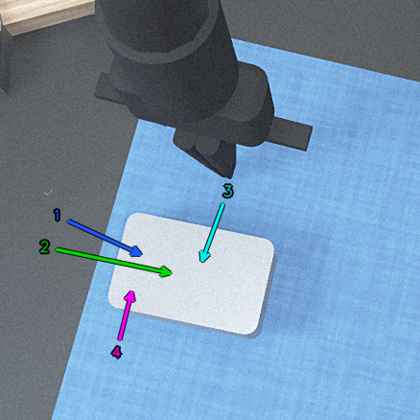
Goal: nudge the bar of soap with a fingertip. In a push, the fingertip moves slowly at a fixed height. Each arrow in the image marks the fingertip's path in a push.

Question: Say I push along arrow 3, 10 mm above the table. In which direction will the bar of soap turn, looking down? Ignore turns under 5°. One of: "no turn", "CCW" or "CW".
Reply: no turn
